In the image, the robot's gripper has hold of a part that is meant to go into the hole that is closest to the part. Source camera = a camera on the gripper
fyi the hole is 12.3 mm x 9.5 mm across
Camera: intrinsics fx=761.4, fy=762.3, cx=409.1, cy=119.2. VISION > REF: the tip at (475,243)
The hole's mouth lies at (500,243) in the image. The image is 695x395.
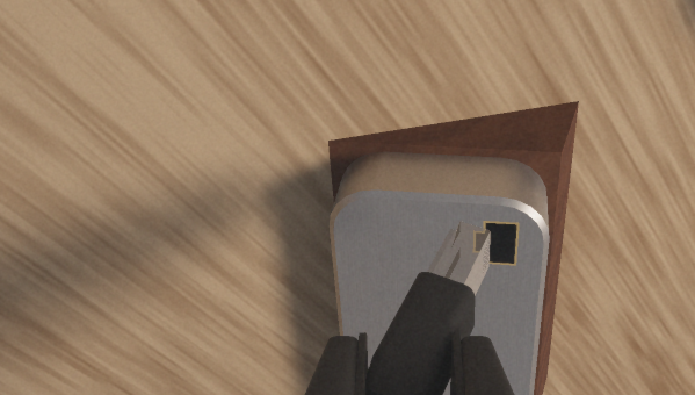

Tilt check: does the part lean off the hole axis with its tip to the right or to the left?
right
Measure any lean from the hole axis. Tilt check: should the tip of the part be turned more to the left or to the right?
left
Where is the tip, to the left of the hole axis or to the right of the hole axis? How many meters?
0.0055 m left
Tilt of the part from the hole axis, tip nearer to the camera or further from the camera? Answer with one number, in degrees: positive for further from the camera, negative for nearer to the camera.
-9
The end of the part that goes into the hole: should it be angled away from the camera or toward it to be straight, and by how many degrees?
Away from the camera, 9°
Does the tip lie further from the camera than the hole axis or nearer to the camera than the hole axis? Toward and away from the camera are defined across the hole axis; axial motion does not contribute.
nearer
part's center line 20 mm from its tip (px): (437,318)
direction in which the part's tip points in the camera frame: [0.42, -0.61, 0.67]
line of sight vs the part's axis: 54°
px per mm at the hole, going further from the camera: 3.2
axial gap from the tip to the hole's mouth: 0.0178 m
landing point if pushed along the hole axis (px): (478,191)
